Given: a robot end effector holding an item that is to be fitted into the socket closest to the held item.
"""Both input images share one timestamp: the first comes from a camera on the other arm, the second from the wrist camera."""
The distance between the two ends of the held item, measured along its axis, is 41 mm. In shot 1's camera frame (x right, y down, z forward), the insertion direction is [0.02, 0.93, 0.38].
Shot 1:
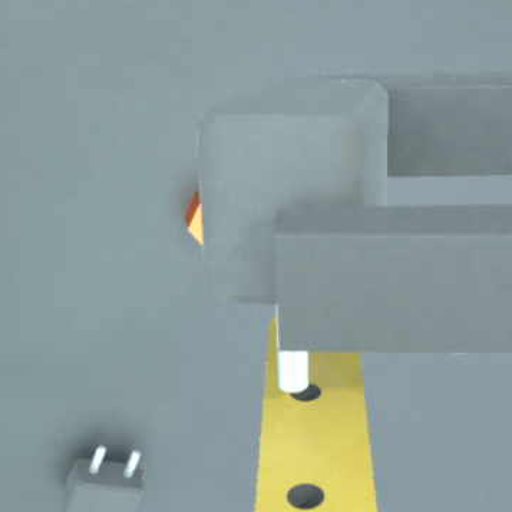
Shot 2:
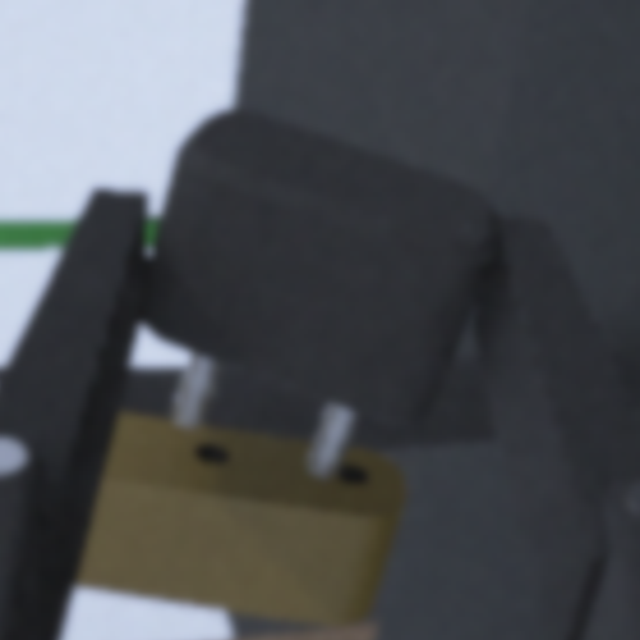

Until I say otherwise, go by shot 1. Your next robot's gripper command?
Swing the item's tail end 6.5° toward the viewer, pivoting on its tip. Roll it 11.2° anticlockwise, as seen from its tail end. Shift the item 4.2 mm away from the viewer. Then guide it straight in.
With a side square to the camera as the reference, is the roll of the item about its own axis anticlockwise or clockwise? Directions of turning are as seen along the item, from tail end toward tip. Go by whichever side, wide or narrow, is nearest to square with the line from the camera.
Clockwise
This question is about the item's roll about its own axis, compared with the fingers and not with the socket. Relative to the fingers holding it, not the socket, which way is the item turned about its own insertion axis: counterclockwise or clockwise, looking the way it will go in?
Clockwise
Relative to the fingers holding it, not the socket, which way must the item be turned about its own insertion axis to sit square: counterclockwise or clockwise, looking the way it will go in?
Counterclockwise
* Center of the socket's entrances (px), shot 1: (305, 358)
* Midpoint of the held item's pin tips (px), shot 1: (306, 358)
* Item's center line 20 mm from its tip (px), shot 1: (303, 236)
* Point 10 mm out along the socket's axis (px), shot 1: (304, 303)
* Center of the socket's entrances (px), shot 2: (282, 464)
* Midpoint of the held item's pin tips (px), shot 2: (253, 445)
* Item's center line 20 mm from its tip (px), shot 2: (296, 322)
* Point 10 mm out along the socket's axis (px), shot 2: (295, 404)
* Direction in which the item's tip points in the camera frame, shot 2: [-0.24, 0.89, 0.38]
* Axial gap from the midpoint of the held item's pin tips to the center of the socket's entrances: 2.6 mm
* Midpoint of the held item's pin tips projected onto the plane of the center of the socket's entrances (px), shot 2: (250, 460)
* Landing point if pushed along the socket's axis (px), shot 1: (306, 372)
